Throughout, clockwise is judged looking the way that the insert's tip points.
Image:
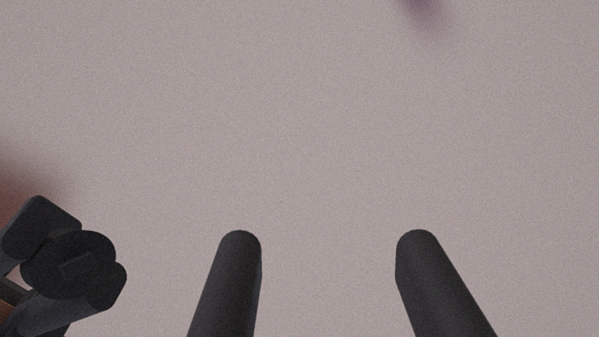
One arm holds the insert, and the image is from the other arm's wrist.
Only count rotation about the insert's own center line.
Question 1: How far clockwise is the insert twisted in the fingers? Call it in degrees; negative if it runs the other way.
-32

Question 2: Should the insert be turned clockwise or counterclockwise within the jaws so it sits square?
Clockwise
